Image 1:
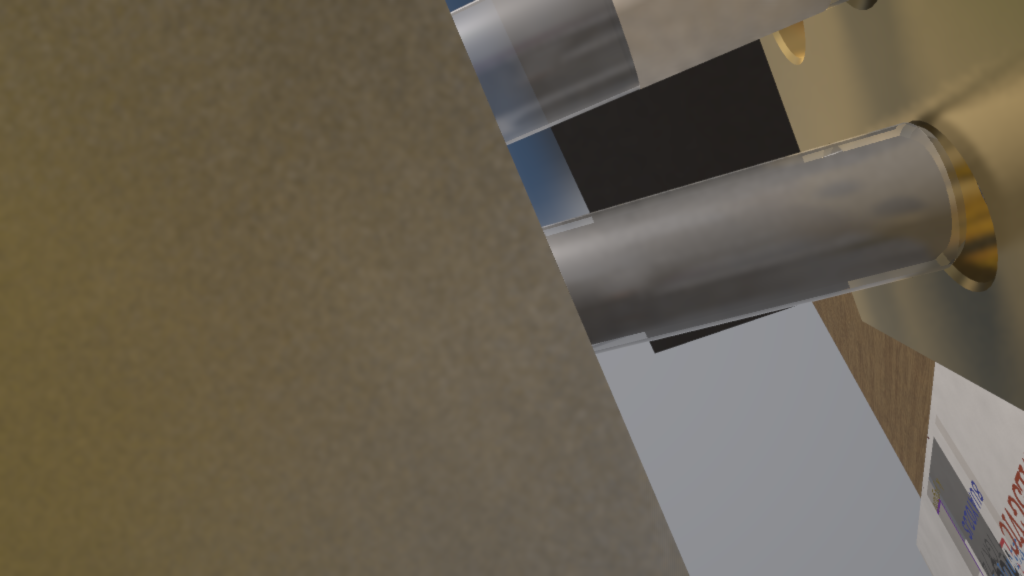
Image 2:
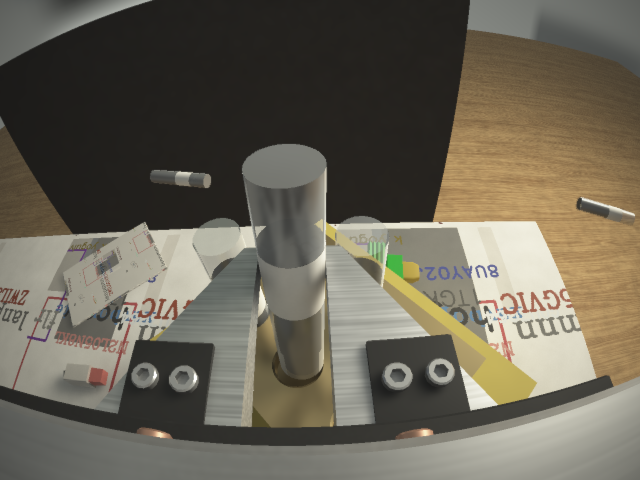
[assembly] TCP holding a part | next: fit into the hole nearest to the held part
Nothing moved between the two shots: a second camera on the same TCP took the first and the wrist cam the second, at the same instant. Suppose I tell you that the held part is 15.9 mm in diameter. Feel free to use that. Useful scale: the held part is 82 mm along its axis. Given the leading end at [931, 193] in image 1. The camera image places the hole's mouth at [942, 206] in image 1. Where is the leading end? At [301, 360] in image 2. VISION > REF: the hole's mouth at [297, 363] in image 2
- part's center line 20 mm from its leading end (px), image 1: [737, 245]
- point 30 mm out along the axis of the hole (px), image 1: [667, 303]
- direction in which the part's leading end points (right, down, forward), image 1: [0.94, -0.26, -0.21]
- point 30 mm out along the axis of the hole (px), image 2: [285, 326]
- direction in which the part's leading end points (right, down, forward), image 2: [0.00, 0.70, 0.71]
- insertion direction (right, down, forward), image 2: [0.06, 0.65, 0.75]
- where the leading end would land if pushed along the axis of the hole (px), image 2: [302, 361]
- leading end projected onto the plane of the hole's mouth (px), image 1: [939, 190]
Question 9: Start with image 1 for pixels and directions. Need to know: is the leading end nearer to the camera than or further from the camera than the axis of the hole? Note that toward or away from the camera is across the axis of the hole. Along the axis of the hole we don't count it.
nearer
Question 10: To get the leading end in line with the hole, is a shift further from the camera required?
yes
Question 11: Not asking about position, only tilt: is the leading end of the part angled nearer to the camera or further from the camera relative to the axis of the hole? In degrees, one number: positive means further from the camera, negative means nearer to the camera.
0
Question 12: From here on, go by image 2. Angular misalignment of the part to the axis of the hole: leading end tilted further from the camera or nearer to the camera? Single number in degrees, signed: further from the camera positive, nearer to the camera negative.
-3
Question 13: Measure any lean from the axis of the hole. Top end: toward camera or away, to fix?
toward
